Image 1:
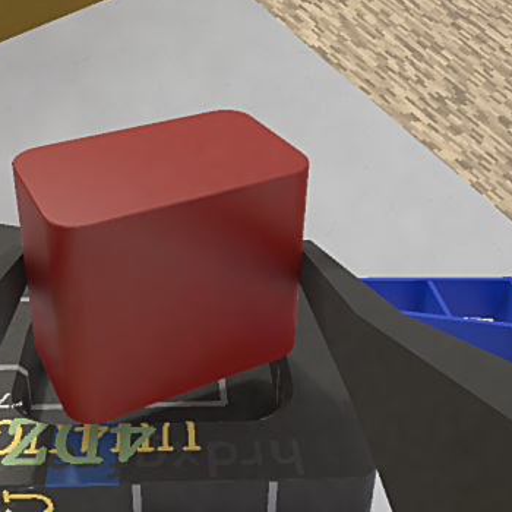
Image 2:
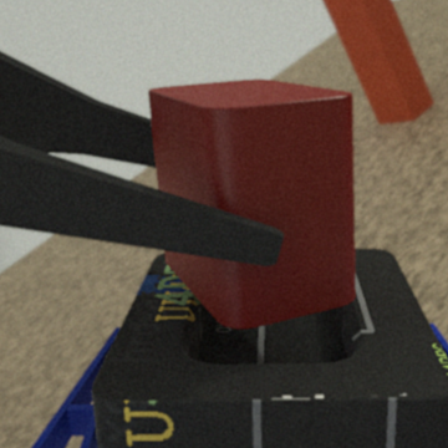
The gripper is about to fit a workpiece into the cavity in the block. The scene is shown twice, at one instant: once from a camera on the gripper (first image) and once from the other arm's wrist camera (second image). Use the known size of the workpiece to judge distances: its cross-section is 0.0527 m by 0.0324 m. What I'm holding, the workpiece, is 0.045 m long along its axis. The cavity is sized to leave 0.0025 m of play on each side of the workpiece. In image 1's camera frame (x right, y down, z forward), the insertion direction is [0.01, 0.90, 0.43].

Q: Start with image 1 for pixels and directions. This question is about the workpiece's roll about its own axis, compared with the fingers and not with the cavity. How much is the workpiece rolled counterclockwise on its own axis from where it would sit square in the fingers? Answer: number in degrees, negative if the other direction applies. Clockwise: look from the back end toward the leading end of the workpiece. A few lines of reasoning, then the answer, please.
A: Across its leading end, its midline runs from (49,378) to (266,307)
Square in the fingers, that would run from (44,342) to (283,338)
So it's rolled about 24° counterclockwise
=> 24
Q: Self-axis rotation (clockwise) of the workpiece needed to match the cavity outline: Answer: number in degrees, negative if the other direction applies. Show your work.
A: Across its leading end, its midline runs from (49,378) to (266,307)
Matched to the cavity, that would run from (44,342) to (283,338)
So it's rolled about 24° counterclockwise
=> 24
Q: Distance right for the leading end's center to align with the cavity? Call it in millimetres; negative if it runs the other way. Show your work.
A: Leading end at (164,340), cavity at (153,356)
Gap along the axis ≈ 8.2 mm
Pushed straight in, it lands at (164,369)
Its miss has a component of 11.2 px right
Scale that way ≈ 4.37 px/mm
Offset = 11.2 / 4.37 = 2.6 mm
=> -2.6
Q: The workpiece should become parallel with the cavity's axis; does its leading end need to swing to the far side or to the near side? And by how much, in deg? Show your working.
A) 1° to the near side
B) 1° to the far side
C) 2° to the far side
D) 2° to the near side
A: If it were straight, the workpiece would be seen about 51° from end-on
It's seen about 49° from end-on
Its back end leans 51 - 49 = 2° to the near side, so its leading end points to the far side
=> D
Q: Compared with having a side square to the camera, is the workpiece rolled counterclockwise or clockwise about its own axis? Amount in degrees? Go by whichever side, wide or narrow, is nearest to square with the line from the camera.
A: Counterclockwise, 24°
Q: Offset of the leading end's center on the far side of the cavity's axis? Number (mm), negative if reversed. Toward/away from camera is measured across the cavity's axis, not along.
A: -4.6
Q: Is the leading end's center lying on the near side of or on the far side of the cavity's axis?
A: Near side
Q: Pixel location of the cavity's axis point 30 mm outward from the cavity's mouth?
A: (150,245)
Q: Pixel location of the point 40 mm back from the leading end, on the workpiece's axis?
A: (160,182)
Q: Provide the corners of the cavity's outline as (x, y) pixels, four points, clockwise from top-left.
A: (40,309), (266,304), (290,413), (14,418)
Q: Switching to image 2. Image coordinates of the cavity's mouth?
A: (271,302)
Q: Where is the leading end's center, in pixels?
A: (252,277)
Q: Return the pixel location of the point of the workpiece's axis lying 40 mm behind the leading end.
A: (242,114)
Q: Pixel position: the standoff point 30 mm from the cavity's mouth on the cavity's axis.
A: (270,188)
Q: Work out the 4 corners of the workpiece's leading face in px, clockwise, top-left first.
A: (160,257), (269,236), (366,301), (229,335)
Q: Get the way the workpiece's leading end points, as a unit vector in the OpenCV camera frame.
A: [0.05, 0.95, 0.30]
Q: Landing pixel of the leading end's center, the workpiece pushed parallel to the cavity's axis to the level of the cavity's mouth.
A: (253,307)
